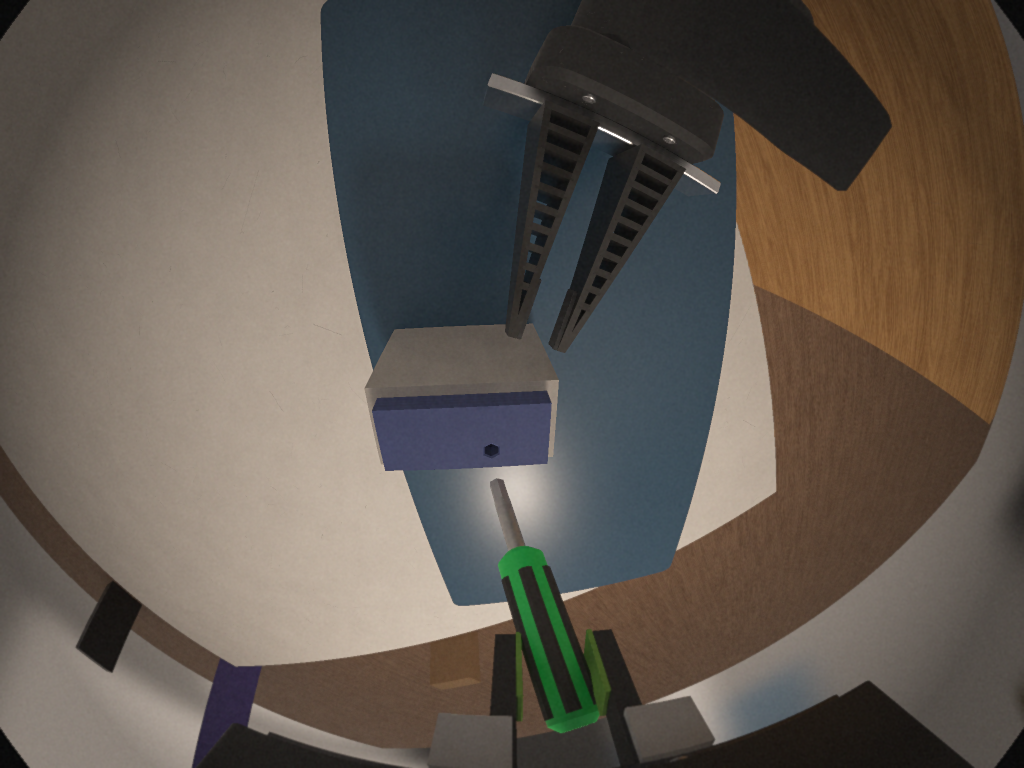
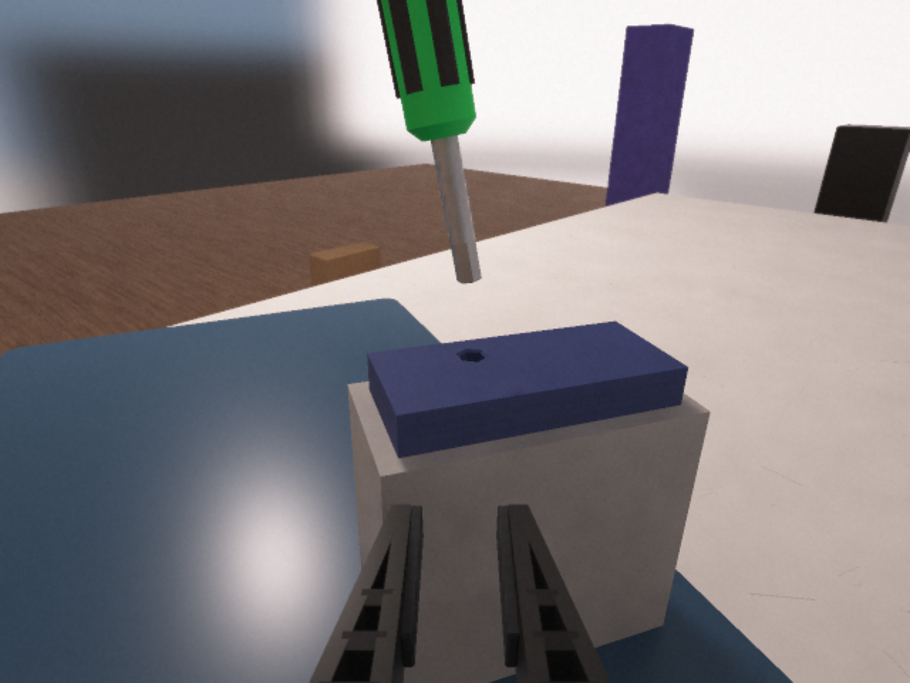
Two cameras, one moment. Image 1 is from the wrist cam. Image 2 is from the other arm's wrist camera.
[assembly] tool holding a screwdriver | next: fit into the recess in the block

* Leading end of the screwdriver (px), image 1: x=496, y=482
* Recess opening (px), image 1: x=491, y=450
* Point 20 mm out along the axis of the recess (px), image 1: x=494, y=480
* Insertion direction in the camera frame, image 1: [-0.10, -0.46, 0.88]
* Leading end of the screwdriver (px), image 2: x=469, y=280
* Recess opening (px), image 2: x=472, y=355
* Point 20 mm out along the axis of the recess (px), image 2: x=474, y=282
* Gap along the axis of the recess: 2.0 cm
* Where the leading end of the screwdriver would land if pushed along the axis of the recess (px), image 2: x=467, y=354
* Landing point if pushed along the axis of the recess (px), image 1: x=493, y=452

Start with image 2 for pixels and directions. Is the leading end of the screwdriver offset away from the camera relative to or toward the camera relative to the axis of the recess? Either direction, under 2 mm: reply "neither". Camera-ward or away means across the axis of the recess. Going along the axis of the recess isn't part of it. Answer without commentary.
neither

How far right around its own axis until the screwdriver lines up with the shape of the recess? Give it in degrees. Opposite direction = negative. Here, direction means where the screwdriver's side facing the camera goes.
0.0

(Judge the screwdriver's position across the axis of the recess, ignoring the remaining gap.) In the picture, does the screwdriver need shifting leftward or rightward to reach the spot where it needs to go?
It needs shifting rightward.

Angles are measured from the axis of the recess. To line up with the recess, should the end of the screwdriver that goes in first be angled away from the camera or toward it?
away

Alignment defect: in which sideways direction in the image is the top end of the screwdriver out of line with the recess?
Left

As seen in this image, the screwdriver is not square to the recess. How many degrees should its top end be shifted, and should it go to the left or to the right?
11.1 degrees, to the right
